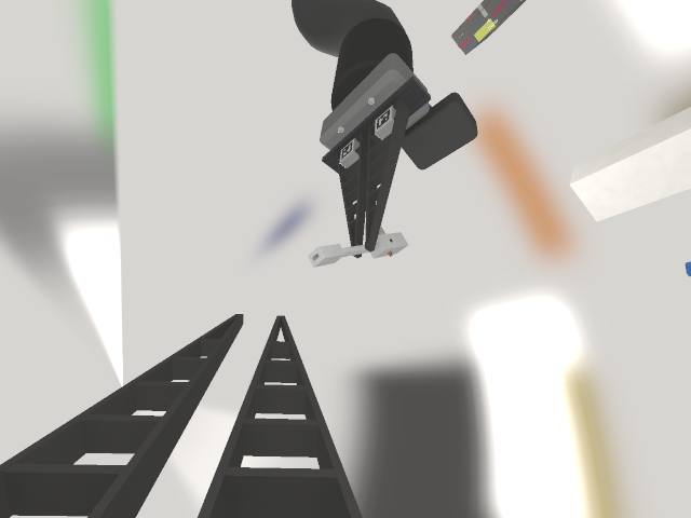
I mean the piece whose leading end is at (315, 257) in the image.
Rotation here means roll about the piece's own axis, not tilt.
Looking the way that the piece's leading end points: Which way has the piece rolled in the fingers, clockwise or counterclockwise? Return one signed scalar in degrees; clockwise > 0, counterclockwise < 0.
9
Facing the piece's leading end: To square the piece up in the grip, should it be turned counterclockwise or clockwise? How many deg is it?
clockwise, 9°
